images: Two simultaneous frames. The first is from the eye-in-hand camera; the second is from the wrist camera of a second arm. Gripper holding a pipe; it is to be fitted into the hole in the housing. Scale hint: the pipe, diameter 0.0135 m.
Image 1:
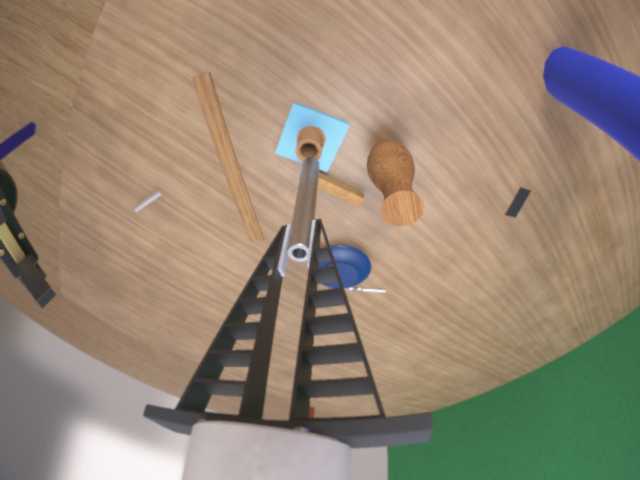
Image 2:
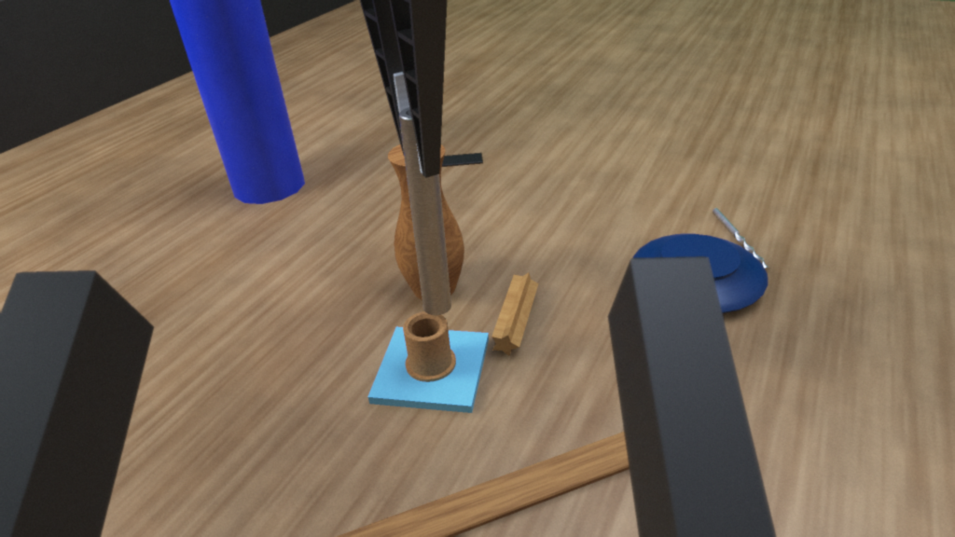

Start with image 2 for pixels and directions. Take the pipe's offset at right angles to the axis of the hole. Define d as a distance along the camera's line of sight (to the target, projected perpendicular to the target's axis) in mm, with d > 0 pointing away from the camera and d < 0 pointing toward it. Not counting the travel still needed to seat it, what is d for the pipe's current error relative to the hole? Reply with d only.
2.9
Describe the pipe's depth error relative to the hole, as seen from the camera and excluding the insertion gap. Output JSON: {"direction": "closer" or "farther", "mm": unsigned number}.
{"direction": "farther", "mm": 2.9}
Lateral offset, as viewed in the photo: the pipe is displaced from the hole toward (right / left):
Right
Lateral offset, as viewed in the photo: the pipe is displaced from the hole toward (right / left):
Right
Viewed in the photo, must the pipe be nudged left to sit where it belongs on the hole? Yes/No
Yes
